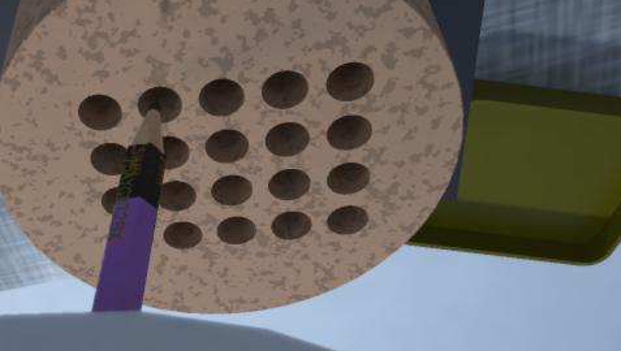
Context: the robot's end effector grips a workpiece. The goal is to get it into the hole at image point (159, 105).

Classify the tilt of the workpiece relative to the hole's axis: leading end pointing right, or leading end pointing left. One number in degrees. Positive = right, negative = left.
5
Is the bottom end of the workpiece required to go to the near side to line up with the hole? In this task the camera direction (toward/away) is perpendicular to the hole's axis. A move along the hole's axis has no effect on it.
no
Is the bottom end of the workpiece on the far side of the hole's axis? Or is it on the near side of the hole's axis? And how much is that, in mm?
near side, 6.3 mm
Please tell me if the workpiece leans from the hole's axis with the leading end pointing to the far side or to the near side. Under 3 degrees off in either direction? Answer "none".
none
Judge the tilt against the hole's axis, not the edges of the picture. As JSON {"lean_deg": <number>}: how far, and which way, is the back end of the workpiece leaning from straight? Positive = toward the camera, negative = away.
{"lean_deg": -2}
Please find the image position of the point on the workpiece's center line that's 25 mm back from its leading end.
x=142, y=173
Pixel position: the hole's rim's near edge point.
x=160, y=86
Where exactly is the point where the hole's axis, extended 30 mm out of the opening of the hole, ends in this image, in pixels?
x=157, y=186
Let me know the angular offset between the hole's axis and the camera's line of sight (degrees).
36 degrees
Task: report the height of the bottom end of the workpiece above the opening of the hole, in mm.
7.0 mm
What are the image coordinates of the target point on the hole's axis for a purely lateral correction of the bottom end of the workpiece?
x=159, y=122
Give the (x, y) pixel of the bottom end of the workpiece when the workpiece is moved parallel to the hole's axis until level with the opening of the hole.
x=157, y=83
